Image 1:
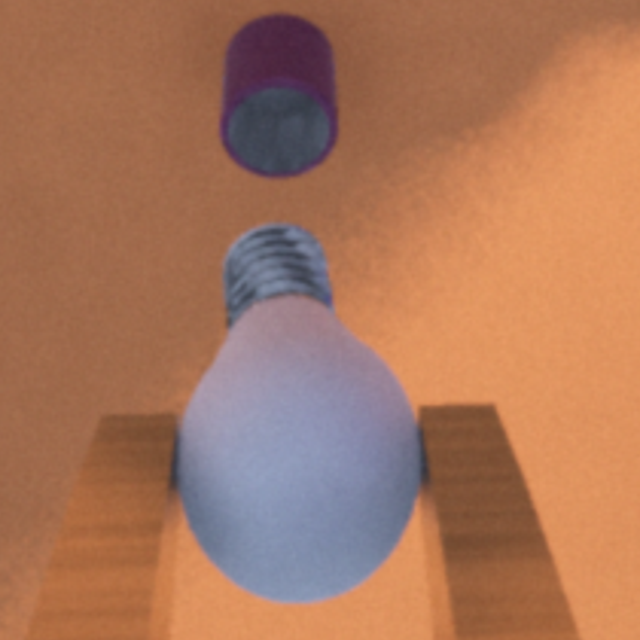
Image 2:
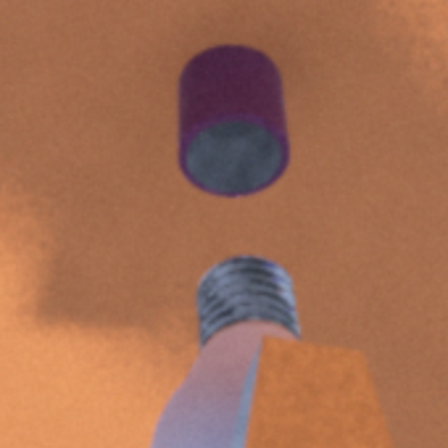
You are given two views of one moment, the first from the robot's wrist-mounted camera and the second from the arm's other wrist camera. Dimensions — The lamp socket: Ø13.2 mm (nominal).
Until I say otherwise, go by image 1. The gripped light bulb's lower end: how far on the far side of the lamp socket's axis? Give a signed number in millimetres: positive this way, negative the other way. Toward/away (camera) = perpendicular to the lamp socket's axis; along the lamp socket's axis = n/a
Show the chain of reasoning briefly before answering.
Image 1: leading end at (273, 261), lamp socket at (279, 130)
Image 2: leading end at (244, 288), lamp socket at (234, 157)
Let g be the gap along the axis, d the offset away from image 1's camera, and s the offset to the right in image 1
s ≈ -0.5 mm
In image 1 it looks 14.3 mm out along the axis: 0.59 g + 0.81 d = 14.3
In image 2 it looks 0.4 mm across the axis (right is positive): 0.95 d + 0.3 s = 0.4
Solving: g = 23.4 mm, d = 0.6 mm
Answer: +0.6
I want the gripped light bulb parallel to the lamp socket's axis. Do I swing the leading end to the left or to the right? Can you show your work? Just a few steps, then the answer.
Leading end at (273, 261)
30 mm back along its center line: (304, 493)
If it were straight, that would be at (271, 496)
The difference has a component of 33.3 px to the right
At about 10.94 px/mm, that's 33.3 / 10.94 = 3.0 mm
Its tail end leans asin(3.0 / 30) = 6° that way, so its leading end points to the left
Answer: Right
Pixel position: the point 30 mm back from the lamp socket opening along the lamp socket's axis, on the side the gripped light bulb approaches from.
(277, 300)
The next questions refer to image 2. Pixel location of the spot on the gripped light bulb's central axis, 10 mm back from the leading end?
(250, 348)
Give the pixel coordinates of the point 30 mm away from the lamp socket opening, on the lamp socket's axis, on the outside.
(243, 328)
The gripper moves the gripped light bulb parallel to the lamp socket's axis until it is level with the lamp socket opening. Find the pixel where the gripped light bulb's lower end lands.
(237, 161)
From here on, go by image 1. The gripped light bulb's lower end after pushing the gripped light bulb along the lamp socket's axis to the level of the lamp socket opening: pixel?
(275, 134)
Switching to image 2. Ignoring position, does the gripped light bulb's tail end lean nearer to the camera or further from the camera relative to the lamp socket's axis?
Nearer
